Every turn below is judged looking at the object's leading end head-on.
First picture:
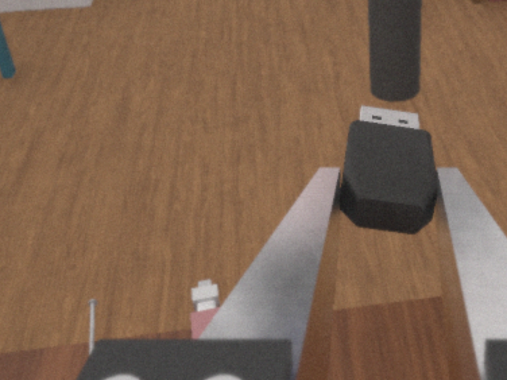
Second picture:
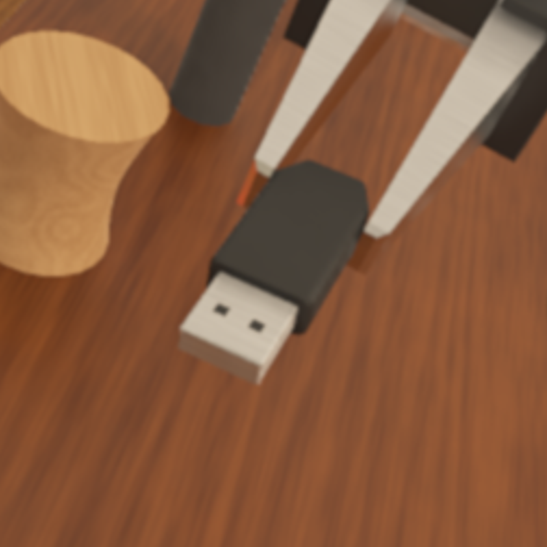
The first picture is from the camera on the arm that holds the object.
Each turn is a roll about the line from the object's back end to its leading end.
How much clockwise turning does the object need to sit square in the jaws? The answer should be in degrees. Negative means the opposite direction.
+9
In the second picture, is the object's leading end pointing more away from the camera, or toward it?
Toward
